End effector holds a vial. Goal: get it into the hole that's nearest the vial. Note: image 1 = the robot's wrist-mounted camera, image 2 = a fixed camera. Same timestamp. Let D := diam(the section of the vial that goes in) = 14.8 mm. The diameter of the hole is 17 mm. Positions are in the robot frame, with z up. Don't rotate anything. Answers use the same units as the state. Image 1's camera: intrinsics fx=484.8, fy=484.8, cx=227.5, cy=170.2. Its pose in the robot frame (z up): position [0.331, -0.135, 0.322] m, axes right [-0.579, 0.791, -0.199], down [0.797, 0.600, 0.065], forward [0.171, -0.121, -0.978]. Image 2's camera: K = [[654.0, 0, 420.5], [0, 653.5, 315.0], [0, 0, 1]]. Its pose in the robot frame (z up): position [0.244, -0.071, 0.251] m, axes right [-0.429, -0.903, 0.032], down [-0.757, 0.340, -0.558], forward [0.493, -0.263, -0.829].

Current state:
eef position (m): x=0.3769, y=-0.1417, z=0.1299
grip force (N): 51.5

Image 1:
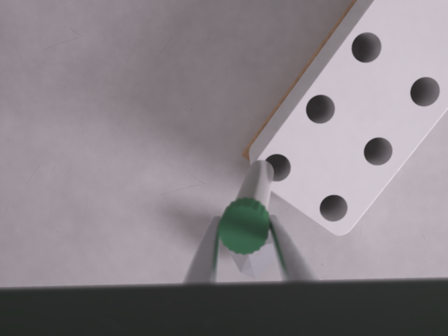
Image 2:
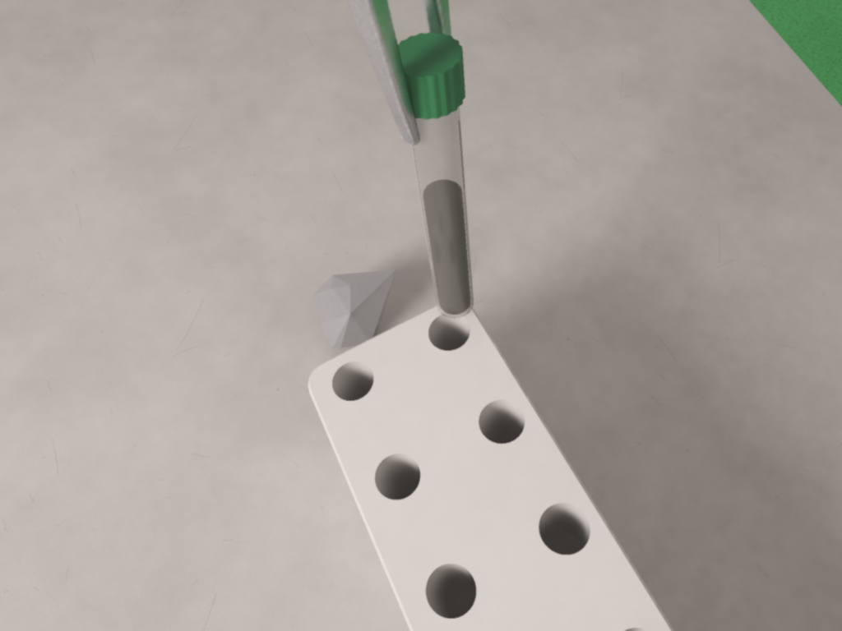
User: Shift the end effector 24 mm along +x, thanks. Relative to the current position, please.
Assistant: x=0.0240, y=0.0000, z=0.0000
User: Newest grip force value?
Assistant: 51.5 N
